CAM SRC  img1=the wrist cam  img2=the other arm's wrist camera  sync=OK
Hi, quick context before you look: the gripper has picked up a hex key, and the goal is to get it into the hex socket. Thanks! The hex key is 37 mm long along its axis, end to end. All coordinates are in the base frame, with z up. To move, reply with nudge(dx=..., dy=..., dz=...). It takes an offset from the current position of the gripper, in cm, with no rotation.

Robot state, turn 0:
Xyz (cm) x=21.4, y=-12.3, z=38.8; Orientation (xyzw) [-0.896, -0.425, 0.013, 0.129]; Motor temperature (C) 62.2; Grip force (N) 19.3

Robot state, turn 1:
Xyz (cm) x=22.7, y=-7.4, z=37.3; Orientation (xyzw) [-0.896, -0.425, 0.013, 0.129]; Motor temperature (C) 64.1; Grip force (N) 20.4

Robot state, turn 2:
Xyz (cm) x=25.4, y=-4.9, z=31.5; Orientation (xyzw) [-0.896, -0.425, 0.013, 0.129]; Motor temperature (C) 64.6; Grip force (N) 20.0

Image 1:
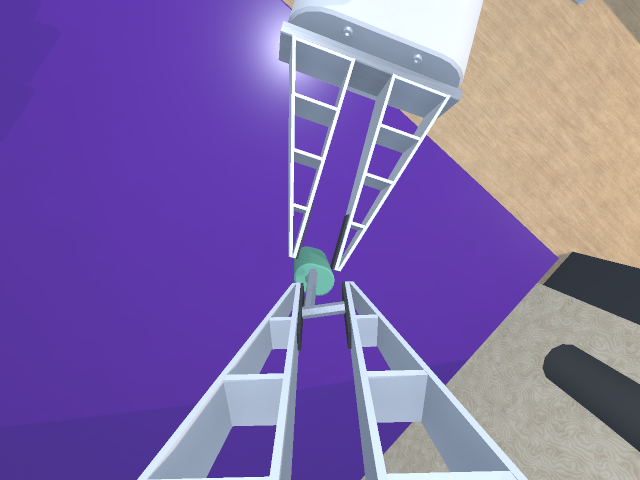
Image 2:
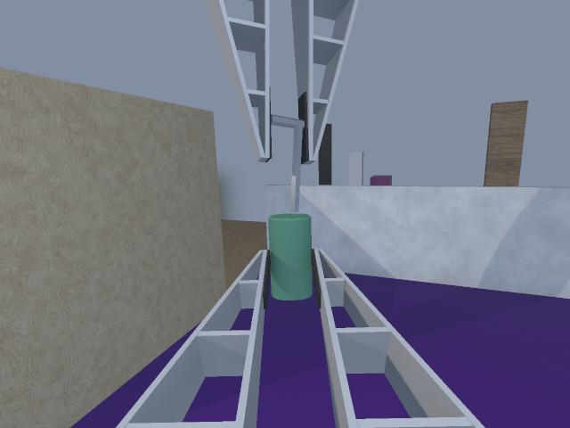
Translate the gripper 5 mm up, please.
nudge(dx=0.0, dy=0.0, dz=0.5)
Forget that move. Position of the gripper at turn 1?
x=22.7, y=-7.4, z=37.3
